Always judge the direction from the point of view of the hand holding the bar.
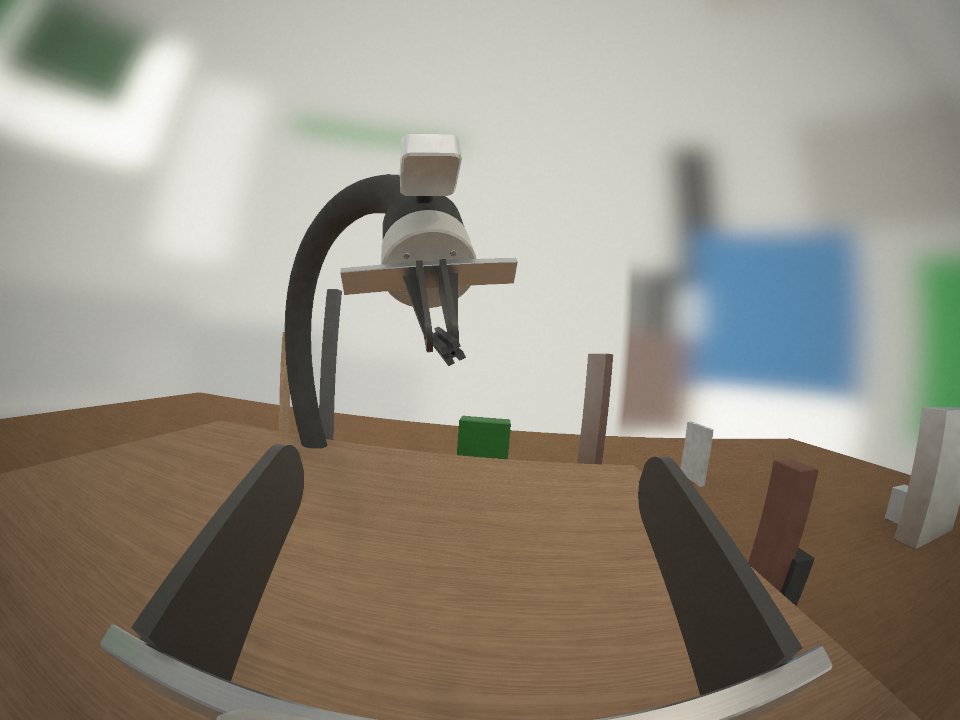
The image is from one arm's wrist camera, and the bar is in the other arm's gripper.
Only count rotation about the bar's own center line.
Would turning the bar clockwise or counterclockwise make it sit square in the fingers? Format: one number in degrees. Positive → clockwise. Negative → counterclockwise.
-21
